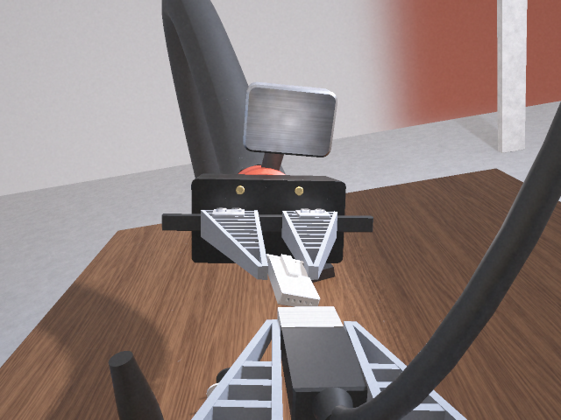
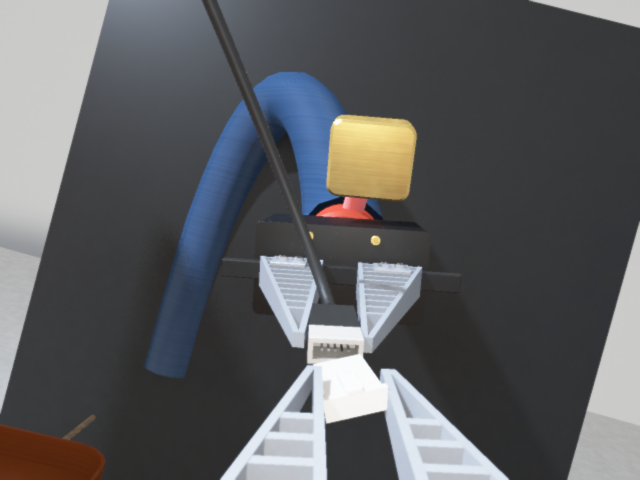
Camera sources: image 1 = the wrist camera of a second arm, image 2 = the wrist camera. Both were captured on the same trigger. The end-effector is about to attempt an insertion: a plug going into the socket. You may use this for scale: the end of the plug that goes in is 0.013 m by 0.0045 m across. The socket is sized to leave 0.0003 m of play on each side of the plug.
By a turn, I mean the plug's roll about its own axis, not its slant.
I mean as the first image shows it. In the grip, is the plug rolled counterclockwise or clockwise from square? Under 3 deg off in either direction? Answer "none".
Clockwise
